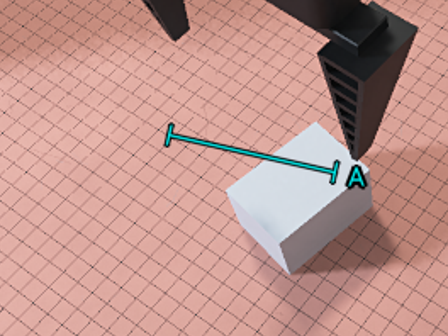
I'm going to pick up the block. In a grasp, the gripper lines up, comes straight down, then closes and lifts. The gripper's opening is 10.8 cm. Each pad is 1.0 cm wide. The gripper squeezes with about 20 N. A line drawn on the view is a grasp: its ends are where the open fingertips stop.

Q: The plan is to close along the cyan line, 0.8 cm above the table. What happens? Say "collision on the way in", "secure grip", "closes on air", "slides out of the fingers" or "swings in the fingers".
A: collision on the way in
